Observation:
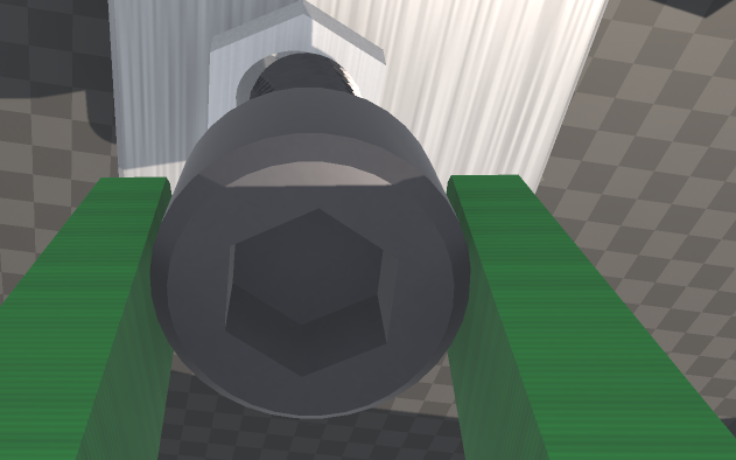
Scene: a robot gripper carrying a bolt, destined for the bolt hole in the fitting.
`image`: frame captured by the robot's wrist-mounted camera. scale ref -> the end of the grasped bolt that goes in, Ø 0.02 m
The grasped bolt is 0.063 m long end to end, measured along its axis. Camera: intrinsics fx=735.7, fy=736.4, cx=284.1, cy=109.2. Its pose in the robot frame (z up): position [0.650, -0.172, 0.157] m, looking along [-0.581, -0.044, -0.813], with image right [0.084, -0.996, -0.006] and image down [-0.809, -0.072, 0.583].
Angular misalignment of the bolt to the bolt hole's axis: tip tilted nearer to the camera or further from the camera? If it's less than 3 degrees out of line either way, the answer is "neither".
Further
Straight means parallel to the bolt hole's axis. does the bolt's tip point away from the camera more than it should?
yes
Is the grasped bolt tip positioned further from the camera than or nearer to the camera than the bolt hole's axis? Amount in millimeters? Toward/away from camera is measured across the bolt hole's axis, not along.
2.4 mm nearer
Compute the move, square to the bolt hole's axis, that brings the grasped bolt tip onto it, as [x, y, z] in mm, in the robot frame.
[-2.6, 1.6, 0.0]
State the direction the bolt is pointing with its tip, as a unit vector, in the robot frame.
[-0.32, -0.04, -0.95]
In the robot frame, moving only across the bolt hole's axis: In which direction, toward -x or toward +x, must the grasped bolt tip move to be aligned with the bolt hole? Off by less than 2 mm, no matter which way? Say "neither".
-x
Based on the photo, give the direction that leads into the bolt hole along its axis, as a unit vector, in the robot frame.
[0.00, 0.00, -1.00]
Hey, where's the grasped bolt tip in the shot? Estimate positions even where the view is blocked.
[304, 105]
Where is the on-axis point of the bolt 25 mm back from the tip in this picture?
[306, 155]
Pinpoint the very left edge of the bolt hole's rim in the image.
[236, 101]
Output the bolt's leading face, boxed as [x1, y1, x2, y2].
[253, 55, 356, 153]
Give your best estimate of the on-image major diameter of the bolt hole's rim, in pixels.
116
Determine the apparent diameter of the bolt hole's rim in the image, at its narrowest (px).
95
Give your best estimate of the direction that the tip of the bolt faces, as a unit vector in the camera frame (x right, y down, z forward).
[0.02, -0.29, 0.96]
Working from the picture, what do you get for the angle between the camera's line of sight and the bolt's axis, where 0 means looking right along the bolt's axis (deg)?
17
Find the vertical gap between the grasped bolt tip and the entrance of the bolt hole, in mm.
4.9
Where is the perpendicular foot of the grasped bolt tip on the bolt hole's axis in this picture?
[294, 116]
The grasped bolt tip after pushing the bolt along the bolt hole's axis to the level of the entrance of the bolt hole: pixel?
[304, 89]
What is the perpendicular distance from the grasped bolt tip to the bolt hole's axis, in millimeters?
3.0
